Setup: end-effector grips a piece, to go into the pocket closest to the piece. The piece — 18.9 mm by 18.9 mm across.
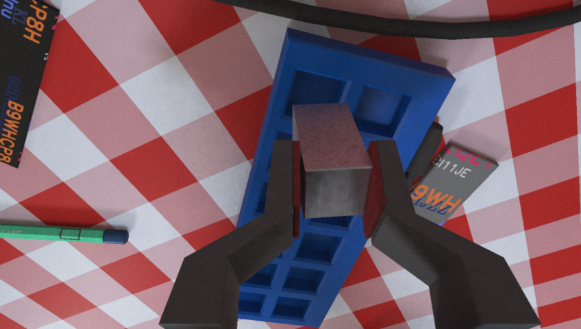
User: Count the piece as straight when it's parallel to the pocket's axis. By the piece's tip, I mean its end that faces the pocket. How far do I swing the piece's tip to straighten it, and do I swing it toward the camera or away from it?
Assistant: 2°, away from the camera
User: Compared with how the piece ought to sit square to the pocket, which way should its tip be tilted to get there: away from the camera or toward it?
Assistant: Away from the camera
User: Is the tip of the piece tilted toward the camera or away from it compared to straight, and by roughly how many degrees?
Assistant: Toward the camera, 2°
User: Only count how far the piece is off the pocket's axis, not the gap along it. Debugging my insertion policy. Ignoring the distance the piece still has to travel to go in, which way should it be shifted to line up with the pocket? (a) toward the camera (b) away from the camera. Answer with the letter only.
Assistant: a
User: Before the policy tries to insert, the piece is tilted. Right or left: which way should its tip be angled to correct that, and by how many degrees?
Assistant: Right, 3 degrees
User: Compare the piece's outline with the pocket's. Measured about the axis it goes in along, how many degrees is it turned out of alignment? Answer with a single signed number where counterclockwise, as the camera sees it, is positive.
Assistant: +15 degrees
